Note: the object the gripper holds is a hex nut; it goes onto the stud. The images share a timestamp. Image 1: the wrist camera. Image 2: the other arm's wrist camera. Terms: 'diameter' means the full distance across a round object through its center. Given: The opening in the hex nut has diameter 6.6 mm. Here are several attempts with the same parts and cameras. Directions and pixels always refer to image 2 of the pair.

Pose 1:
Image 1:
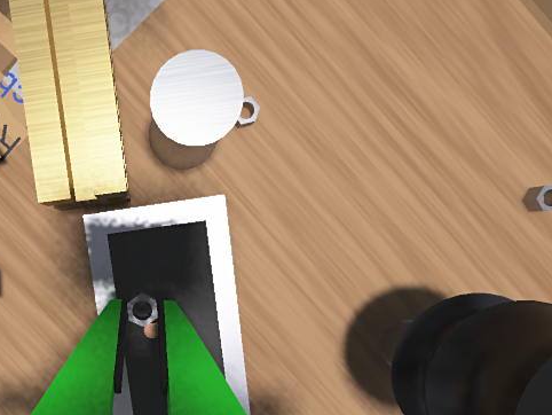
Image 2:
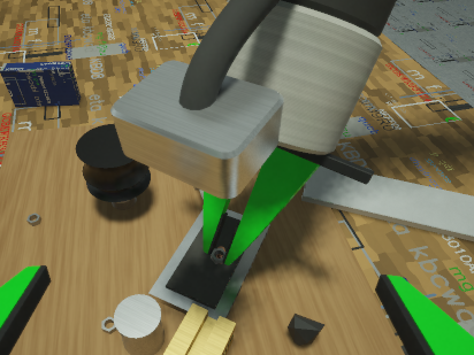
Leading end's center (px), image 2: (218, 258)
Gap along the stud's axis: 2 mm

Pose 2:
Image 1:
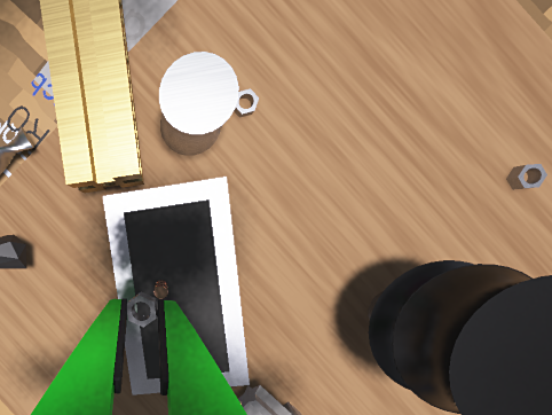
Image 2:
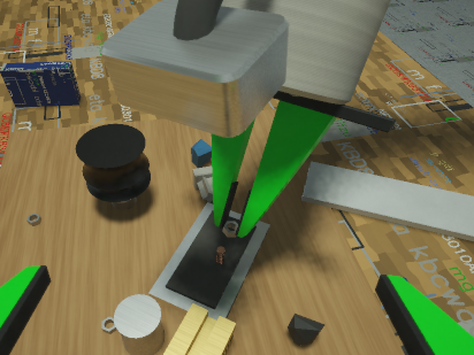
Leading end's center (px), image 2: (230, 231)
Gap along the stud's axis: 24 mm

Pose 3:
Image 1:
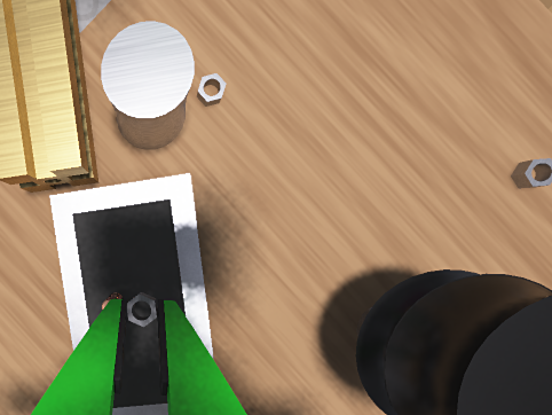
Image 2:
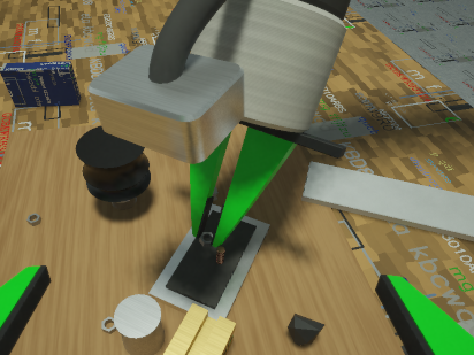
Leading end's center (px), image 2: (206, 241)
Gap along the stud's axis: 1 mm

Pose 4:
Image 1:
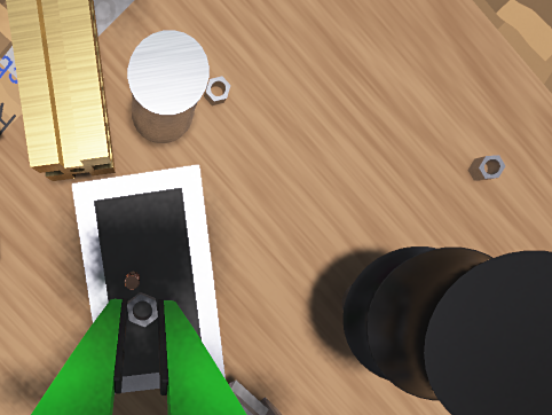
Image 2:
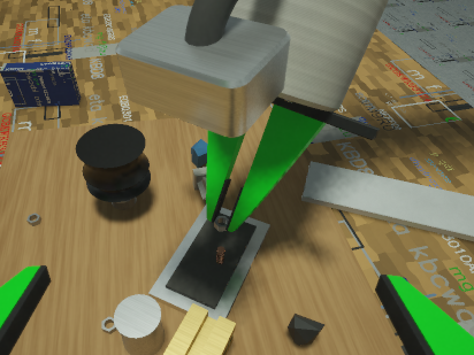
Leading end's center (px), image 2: (221, 226)
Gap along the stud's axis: 17 mm

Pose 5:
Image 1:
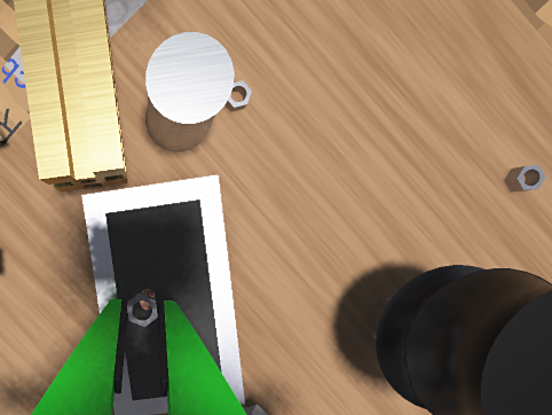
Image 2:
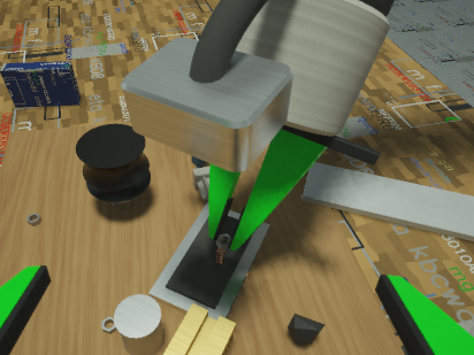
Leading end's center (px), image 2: (223, 243)
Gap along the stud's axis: 8 mm

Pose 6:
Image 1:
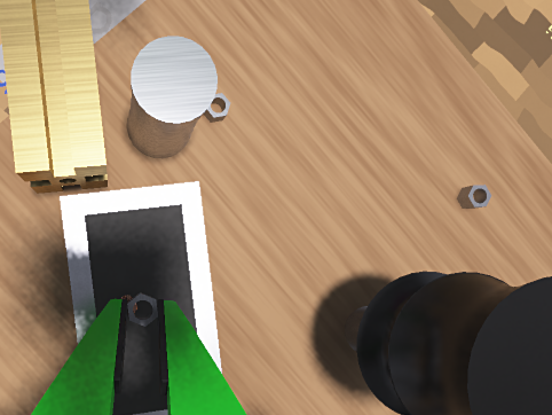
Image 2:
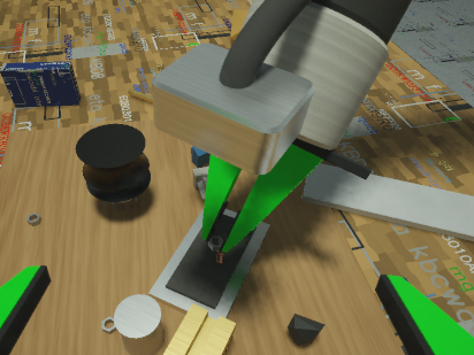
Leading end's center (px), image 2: (215, 245)
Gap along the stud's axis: 1 mm
